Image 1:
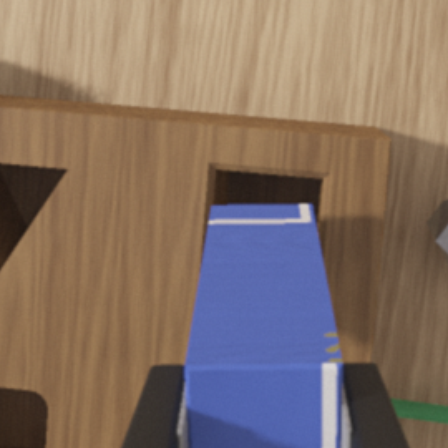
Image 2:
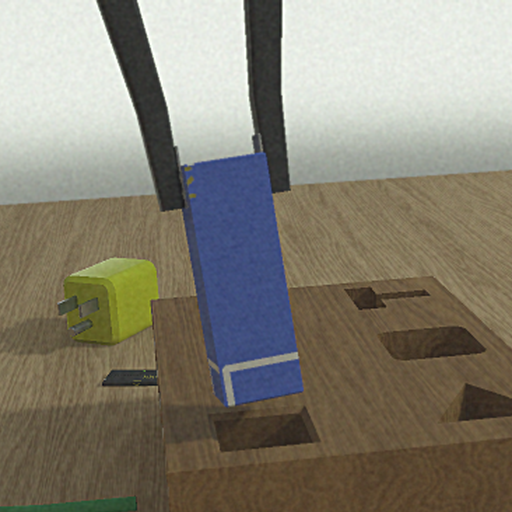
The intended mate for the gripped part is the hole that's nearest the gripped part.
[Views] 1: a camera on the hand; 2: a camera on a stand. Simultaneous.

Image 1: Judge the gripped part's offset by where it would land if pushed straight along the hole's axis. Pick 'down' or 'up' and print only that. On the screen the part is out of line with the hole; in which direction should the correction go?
up
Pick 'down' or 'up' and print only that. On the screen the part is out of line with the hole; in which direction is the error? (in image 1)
down
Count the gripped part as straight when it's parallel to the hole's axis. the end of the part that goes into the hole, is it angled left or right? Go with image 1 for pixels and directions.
left
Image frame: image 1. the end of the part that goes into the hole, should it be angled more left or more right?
right
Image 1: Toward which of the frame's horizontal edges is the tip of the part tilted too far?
Toward the top edge
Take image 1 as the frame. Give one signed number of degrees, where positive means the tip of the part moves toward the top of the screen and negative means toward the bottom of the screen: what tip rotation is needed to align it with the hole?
-10.8
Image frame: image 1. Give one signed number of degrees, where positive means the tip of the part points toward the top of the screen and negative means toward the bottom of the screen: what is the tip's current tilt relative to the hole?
10.8
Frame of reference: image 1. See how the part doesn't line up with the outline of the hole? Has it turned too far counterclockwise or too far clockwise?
counterclockwise
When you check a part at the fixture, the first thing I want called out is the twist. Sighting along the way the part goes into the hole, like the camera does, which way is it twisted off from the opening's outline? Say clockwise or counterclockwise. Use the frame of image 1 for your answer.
counterclockwise
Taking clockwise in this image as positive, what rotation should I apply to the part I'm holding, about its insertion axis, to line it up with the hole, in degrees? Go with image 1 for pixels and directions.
+5.0°
